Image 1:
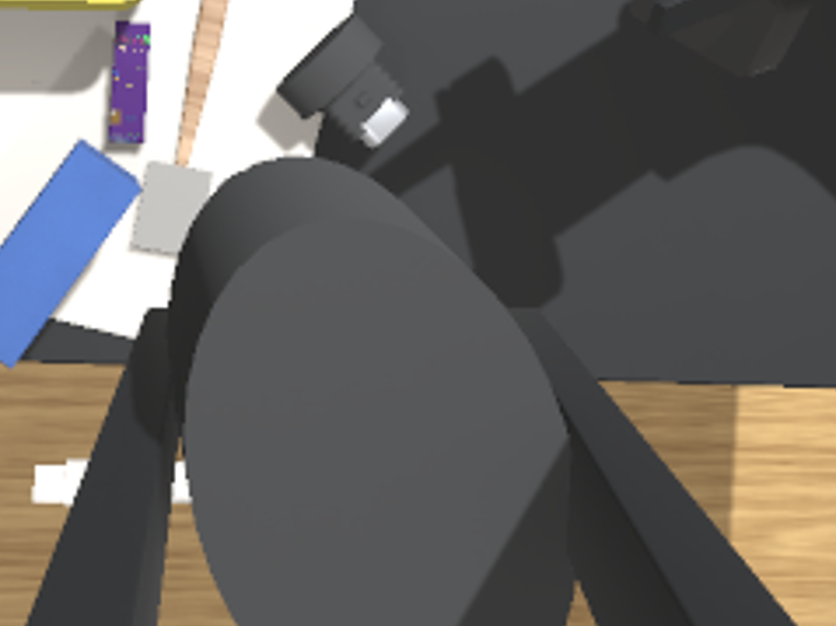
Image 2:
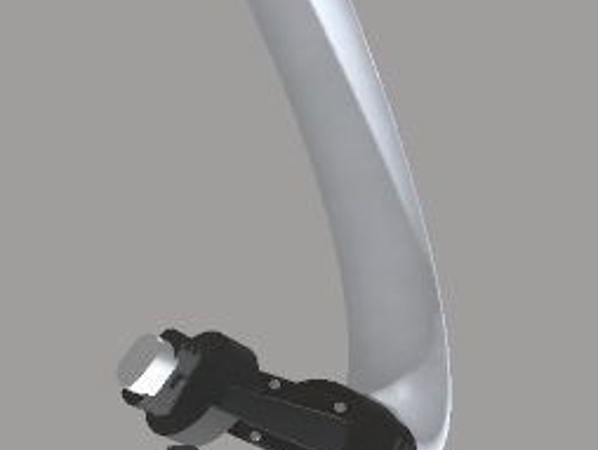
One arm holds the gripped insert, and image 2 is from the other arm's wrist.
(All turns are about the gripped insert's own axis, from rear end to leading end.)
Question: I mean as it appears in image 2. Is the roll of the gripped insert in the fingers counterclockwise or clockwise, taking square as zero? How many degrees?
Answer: clockwise, 19°

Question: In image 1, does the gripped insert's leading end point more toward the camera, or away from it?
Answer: away

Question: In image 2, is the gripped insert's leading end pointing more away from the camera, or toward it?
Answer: toward

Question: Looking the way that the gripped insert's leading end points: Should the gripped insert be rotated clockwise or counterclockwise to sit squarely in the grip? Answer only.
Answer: clockwise
